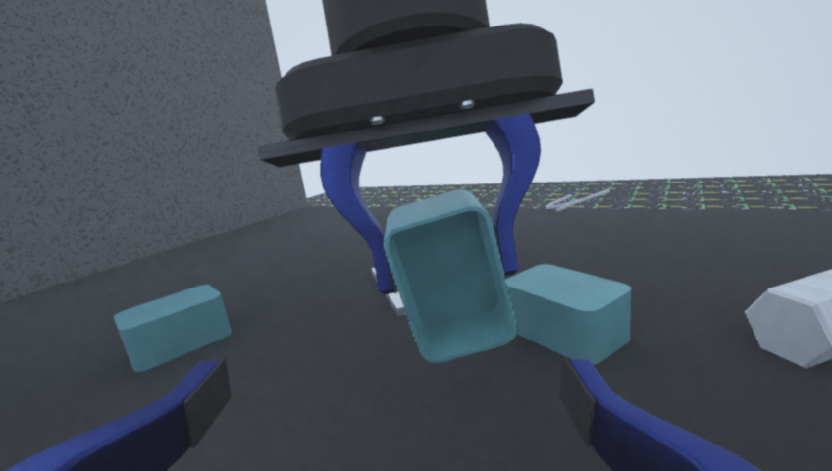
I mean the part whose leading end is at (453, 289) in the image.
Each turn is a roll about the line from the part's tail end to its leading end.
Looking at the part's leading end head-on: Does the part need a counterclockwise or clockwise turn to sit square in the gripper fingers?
Clockwise
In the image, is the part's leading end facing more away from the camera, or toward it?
Toward
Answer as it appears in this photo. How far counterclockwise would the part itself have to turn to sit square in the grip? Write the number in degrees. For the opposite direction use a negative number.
-7
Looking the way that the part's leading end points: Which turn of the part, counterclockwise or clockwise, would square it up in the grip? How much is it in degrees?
Counterclockwise, 7°
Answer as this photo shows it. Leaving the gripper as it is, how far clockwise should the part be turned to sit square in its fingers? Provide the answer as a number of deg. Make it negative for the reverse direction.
7
